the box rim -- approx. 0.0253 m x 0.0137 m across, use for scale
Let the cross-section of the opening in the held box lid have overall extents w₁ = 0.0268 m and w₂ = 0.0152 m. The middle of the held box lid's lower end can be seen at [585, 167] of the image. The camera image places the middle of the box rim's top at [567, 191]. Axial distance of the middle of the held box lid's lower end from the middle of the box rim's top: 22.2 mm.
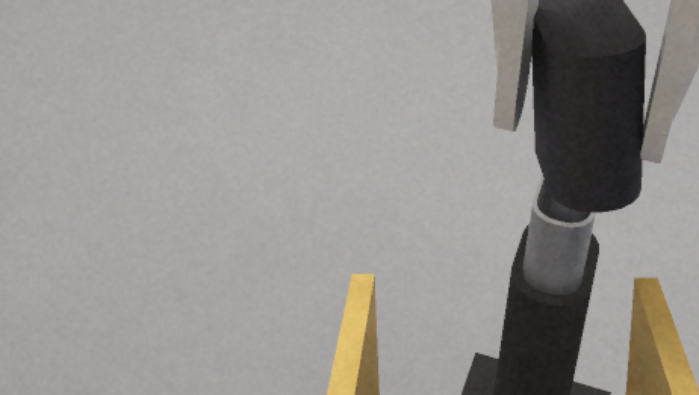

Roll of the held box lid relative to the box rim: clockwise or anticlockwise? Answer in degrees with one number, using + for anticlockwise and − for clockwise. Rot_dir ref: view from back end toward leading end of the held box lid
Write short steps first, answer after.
Across its leading end, its midline runs from [541, 172] to [629, 162]
Matched to the box rim, that would run from [541, 162] to [631, 172]
So it's rolled about 22° anticlockwise
So: 22
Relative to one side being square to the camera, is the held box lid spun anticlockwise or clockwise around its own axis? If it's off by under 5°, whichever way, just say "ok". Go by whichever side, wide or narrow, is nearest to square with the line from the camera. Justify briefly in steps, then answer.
Across its leading end, its midline runs from [541, 172] to [629, 162]
Square to the camera, that would run from [540, 166] to [631, 168]
So it's rolled about 13° anticlockwise
So: Anticlockwise
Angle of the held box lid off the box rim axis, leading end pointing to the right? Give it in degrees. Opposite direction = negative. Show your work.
Leading end at [585, 167]
30 mm back along its center line: [585, 28]
If it were straight, that would be at [610, 30]
The difference has a component of 25.4 px to the left
At about 5.71 px/mm, that's 25.4 / 5.71 = 4.4 mm
Its back end leans asin(4.4 / 30) = 8° that way, so its leading end points to the right
So: 8
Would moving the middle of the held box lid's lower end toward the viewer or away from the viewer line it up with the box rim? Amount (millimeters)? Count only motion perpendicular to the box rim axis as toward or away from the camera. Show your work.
Leading end at [585, 167], box rim at [567, 191]
Gap along the axis ≈ 22.2 mm
Pushed straight on, it lands at [569, 254]
Its miss has a component of 61.3 px toward the viewer
Scale that way ≈ 2.92 px/mm
Offset = 61.3 / 2.92 = 21.0 mm
So: Away, 21.0 mm
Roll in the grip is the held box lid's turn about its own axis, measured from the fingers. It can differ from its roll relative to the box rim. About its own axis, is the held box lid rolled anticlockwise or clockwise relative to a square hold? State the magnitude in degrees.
Anticlockwise, 21°
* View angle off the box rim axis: 53°
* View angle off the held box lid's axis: 55°
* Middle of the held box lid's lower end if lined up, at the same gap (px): [582, 109]
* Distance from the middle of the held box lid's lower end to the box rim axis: 21.2 mm
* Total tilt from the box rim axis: 9°
